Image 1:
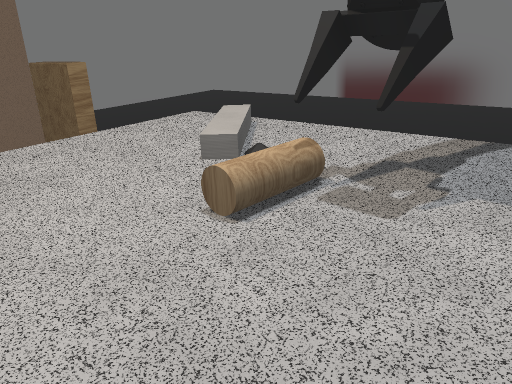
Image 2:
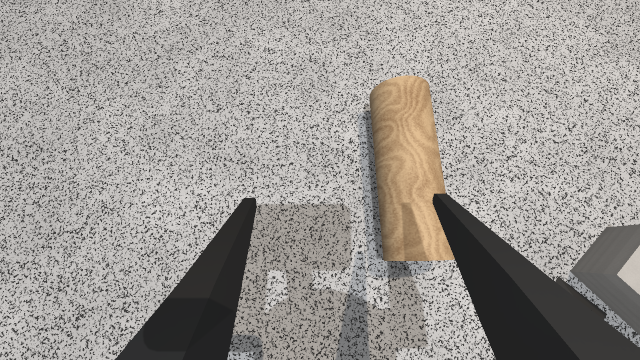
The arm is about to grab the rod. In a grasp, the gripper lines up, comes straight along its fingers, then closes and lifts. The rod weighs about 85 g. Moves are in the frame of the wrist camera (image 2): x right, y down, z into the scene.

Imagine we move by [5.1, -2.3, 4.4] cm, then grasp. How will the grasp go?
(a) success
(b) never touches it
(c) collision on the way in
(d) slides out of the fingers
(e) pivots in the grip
d

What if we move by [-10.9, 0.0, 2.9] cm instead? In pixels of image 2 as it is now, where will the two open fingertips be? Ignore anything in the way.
[60, 196] and [200, 193]

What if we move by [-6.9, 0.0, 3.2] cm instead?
[140, 196] and [277, 193]
